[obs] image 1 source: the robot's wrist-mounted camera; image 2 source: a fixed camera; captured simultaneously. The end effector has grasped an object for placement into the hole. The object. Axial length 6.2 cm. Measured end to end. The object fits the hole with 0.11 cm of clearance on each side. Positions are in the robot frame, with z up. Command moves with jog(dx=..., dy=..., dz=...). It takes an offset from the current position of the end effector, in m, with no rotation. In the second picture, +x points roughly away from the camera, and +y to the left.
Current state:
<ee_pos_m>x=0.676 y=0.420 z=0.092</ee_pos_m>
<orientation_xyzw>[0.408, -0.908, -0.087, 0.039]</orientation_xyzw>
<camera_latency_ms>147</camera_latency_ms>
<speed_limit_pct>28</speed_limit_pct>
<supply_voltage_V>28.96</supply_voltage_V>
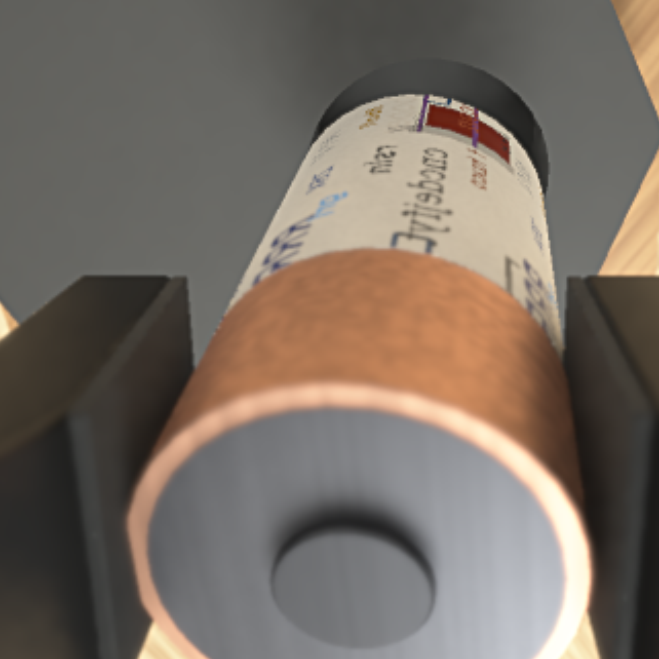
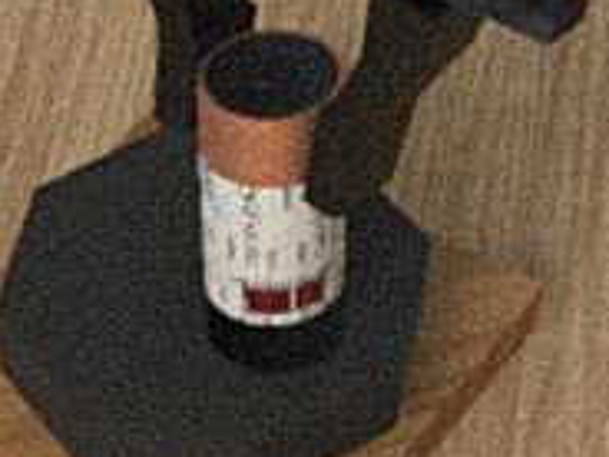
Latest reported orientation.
[0.408, -0.908, -0.087, 0.039]

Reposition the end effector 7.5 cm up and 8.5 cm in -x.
jog(dx=-0.085, dy=0.000, dz=0.075)
